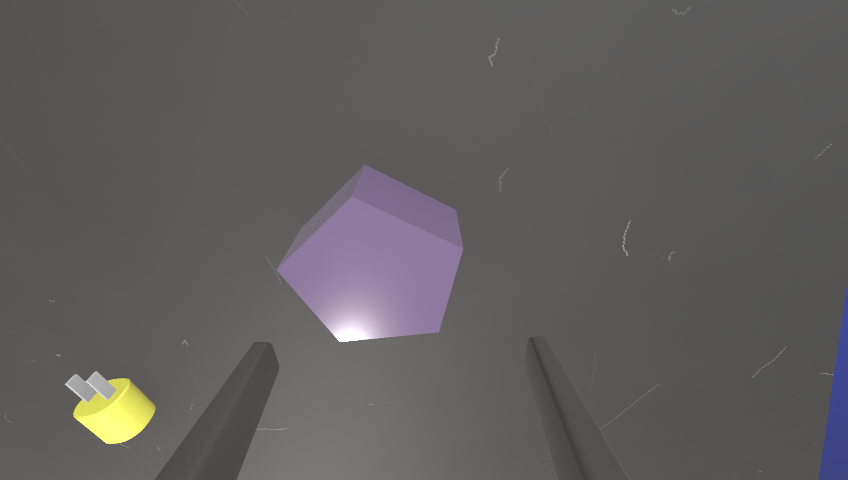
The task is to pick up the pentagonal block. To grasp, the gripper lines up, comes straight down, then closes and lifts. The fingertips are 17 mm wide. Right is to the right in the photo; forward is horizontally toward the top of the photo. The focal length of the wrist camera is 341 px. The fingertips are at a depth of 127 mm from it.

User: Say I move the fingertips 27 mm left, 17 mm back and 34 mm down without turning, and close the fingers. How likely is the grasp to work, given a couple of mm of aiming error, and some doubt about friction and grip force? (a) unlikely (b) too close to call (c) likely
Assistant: a

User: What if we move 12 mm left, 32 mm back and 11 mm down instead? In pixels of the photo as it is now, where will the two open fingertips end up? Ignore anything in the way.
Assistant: (273, 384) and (481, 380)

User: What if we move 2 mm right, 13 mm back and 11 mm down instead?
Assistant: (296, 355) and (518, 351)

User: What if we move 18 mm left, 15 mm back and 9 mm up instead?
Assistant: (229, 401) and (478, 397)
